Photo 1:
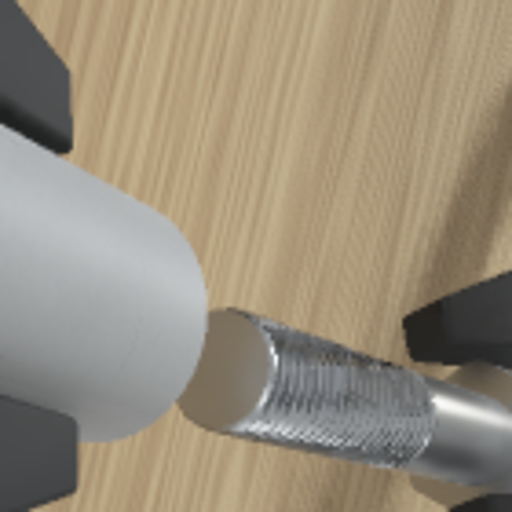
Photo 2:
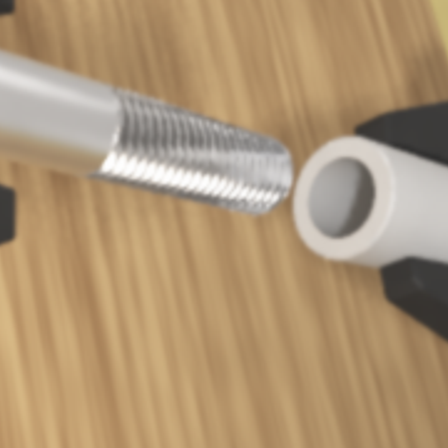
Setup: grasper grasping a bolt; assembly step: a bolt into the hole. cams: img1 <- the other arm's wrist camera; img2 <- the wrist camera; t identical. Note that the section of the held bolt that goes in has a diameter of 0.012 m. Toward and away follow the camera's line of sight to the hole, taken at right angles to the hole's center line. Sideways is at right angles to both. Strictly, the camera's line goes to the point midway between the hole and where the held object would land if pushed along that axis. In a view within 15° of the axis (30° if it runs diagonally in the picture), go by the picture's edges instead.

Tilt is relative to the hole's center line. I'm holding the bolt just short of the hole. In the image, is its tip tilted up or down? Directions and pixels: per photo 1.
Down

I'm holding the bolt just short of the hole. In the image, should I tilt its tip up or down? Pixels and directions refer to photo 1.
Up

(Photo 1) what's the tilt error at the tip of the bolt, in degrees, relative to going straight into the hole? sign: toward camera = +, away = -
-2°
